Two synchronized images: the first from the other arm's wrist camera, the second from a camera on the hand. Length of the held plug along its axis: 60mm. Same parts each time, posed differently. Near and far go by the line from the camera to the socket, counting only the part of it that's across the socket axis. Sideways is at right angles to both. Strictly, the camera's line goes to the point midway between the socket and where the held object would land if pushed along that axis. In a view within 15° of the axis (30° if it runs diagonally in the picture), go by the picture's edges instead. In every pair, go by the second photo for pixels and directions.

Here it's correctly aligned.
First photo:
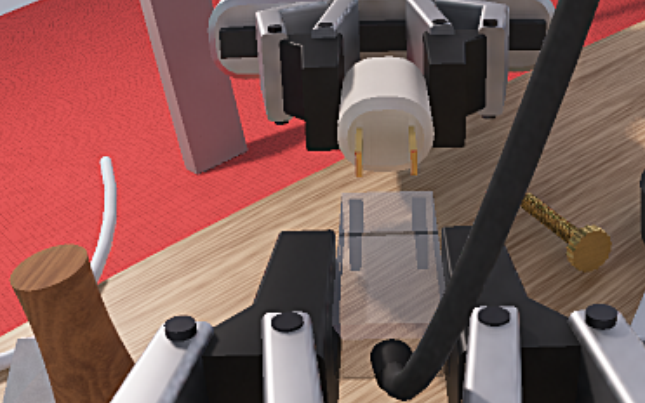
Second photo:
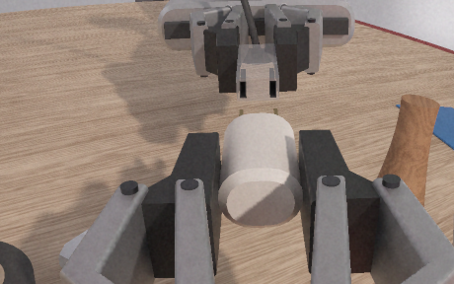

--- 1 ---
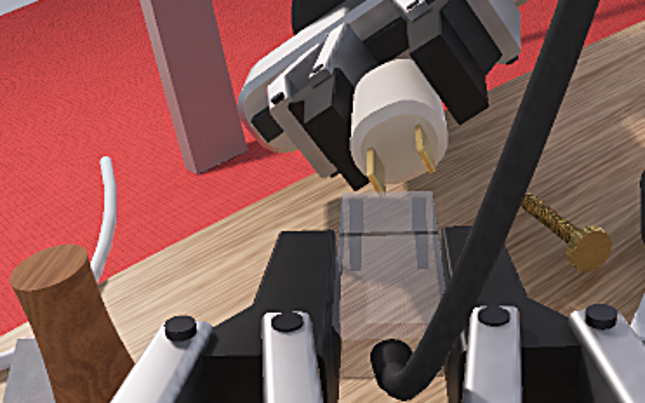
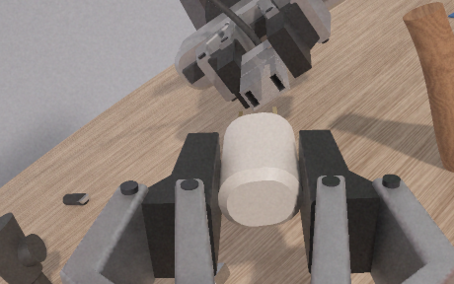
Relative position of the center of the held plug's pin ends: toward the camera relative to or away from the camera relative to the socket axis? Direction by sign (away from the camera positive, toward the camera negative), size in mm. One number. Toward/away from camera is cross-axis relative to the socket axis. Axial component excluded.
+2
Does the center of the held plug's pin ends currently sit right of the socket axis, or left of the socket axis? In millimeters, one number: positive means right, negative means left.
-3
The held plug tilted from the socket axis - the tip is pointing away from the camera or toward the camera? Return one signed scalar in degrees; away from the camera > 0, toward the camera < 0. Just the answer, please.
0
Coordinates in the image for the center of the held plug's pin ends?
[258, 116]
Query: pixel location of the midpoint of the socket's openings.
[264, 90]
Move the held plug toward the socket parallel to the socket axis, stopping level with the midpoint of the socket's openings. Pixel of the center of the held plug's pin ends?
[258, 94]

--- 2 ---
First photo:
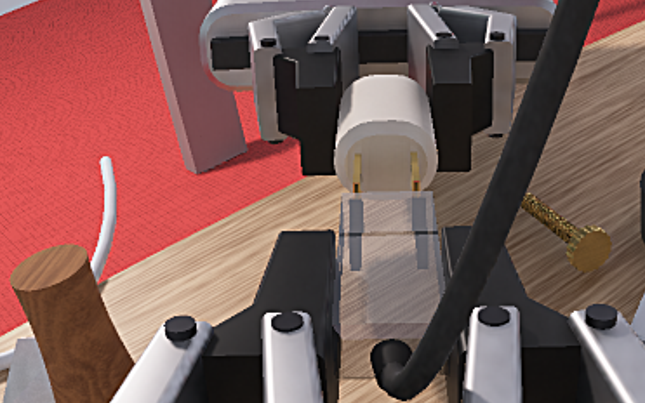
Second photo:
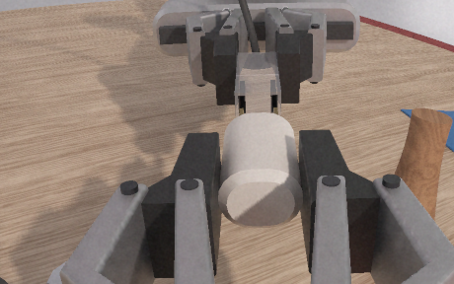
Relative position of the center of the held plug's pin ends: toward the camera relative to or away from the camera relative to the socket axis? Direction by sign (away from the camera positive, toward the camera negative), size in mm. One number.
0
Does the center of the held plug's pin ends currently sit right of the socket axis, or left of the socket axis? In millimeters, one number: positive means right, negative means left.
0
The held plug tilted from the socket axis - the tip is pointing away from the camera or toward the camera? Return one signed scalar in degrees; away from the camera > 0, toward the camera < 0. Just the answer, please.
0
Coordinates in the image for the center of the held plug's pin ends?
[258, 115]
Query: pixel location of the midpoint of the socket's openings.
[258, 104]
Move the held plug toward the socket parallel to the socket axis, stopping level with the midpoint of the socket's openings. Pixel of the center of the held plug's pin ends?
[258, 104]

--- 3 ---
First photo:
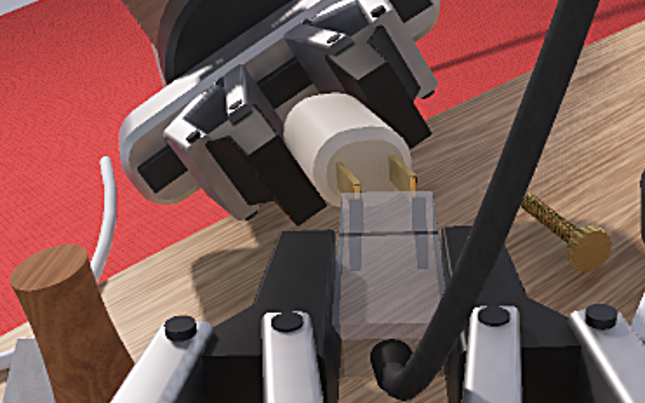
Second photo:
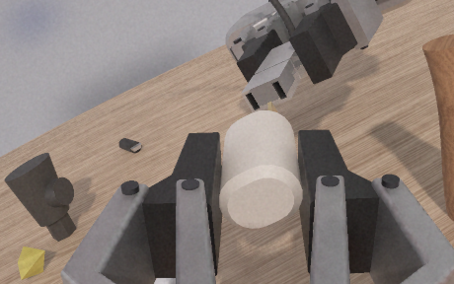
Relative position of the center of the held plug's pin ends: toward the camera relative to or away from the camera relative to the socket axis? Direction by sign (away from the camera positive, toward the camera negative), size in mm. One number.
+1
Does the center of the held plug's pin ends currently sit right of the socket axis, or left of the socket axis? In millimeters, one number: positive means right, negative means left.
+1
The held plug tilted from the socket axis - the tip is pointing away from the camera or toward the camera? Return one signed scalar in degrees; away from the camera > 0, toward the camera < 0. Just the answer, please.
+11
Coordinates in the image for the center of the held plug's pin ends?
[258, 116]
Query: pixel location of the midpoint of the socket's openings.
[265, 96]
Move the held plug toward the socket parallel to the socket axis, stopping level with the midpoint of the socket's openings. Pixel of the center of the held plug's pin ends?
[268, 99]

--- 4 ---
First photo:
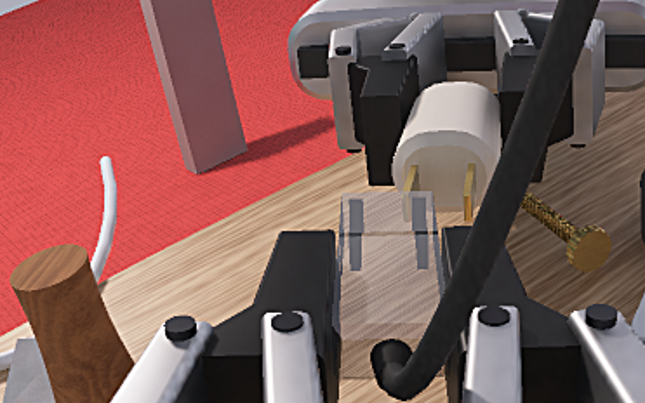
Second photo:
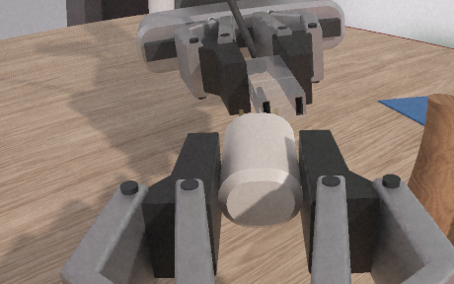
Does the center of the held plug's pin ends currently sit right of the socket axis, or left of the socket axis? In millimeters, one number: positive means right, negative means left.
-10
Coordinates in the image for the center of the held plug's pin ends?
[258, 116]
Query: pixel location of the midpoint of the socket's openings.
[283, 108]
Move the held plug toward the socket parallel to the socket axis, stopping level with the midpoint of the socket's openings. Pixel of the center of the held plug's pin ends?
[257, 112]
